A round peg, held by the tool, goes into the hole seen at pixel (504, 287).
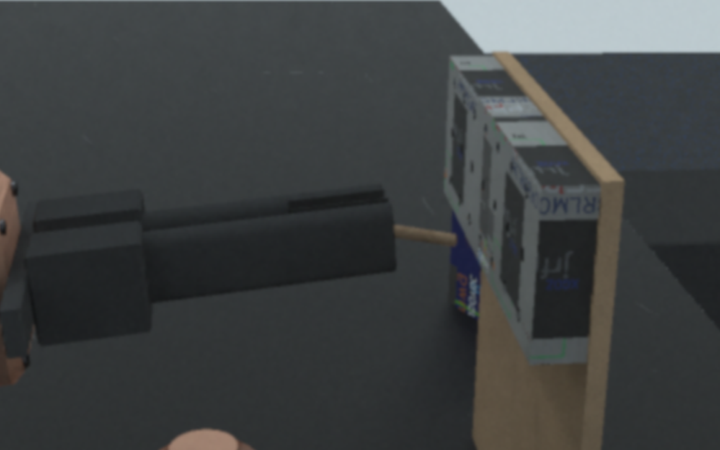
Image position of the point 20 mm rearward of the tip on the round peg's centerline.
x=397, y=231

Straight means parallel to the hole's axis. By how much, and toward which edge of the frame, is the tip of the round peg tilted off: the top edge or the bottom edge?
10° toward the bottom edge

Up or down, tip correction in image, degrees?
Up 10°

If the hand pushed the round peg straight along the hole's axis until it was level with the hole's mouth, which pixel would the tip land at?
x=484, y=240

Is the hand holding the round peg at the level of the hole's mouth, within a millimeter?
no

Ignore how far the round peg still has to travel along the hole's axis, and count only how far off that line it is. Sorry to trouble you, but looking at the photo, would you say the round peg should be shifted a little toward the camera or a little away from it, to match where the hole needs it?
toward

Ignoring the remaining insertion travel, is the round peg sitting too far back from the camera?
Yes.

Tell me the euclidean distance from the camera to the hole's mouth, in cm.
40.4 cm

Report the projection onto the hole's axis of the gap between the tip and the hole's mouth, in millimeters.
9.5 mm

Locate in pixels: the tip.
x=456, y=240
